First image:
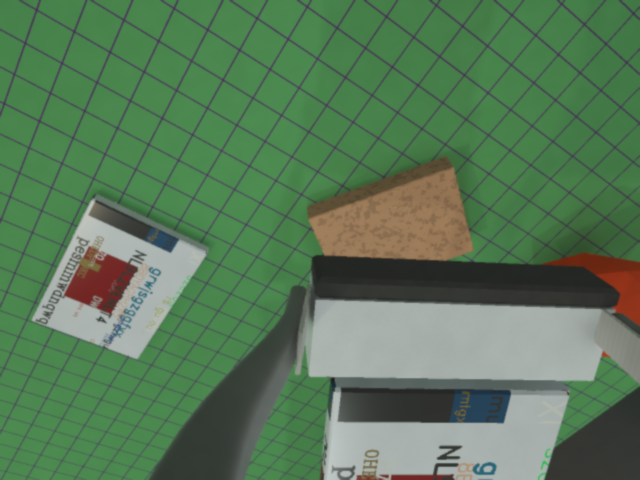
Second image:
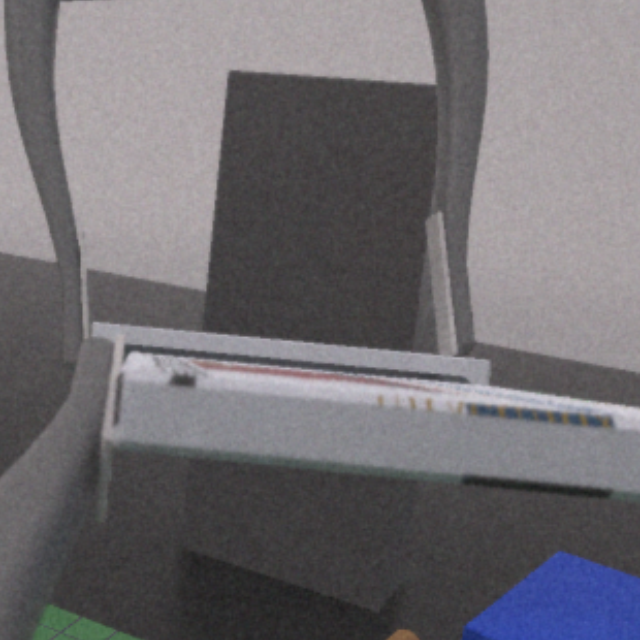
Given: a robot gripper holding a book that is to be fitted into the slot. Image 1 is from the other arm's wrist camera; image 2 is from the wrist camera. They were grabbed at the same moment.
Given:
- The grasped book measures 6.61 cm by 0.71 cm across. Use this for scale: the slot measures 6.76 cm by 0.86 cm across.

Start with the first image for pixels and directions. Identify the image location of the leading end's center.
(451, 383)
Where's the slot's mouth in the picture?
(445, 362)
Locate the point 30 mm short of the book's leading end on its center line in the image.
(433, 469)
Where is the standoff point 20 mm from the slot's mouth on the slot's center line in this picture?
(433, 423)
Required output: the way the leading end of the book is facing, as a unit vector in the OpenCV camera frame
[0.08, -0.94, -0.34]
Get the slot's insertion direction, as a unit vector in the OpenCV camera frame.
[0.08, -0.94, -0.34]
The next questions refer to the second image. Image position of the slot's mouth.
(287, 382)
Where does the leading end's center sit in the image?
(309, 388)
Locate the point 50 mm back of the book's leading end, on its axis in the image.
(371, 408)
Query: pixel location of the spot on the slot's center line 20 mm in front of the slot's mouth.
(304, 388)
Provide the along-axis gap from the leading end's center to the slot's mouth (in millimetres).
7 mm
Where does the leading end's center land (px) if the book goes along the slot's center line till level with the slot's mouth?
(303, 386)
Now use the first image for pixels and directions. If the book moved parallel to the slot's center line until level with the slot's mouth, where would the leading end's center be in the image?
(456, 361)
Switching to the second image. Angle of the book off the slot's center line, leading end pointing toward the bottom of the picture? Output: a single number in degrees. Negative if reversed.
0
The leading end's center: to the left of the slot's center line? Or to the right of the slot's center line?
Right
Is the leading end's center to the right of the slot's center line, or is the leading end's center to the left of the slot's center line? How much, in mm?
Right, 3 mm
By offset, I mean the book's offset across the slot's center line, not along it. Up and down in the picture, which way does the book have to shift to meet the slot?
Up
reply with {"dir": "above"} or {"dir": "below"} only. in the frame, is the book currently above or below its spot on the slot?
{"dir": "below"}
